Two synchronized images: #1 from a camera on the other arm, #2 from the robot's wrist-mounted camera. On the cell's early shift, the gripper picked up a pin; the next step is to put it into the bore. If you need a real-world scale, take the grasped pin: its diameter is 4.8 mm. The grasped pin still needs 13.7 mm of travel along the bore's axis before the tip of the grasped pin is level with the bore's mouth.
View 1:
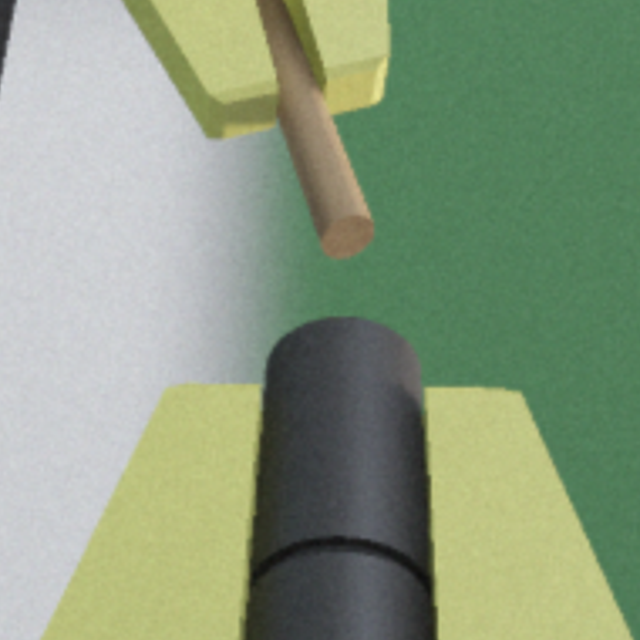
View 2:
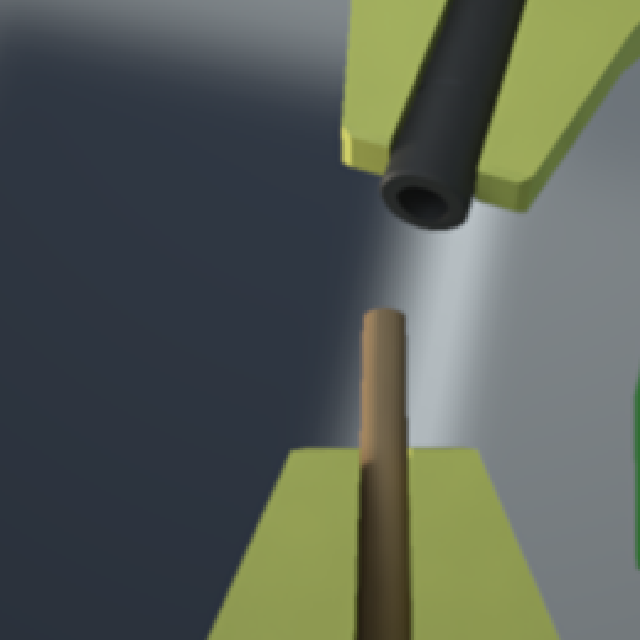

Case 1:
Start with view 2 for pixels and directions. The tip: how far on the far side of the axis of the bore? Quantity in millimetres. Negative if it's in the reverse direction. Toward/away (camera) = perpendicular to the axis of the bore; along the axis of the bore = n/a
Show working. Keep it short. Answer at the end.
View 2: tip at (385, 318), bore at (422, 204)
View 1: tip at (348, 236), bore at (343, 367)
Let g be the gap along the axis, d the offset away from view 2's camera, and s the offset to the right in view 2
s ≈ 0.2 mm
In view 2 it looks 13.1 mm out along the axis: 0.84 g + 0.55 d = 13.1
In view 1 it looks 9.5 mm out along the axis: 0.81 g - 0.58 d - 0.1 s = 9.5
Solving: g = 13.8 mm, d = 2.8 mm
=> +2.8
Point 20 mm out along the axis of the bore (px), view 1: (347, 154)
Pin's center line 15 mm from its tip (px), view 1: (301, 111)
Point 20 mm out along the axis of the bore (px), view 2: (368, 360)
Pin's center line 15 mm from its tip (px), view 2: (384, 466)
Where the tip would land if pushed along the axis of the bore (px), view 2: (420, 217)
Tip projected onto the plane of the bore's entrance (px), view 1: (345, 393)
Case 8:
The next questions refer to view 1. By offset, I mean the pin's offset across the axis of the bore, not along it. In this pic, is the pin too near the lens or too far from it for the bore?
Too far
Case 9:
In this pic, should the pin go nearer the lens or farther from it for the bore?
Nearer
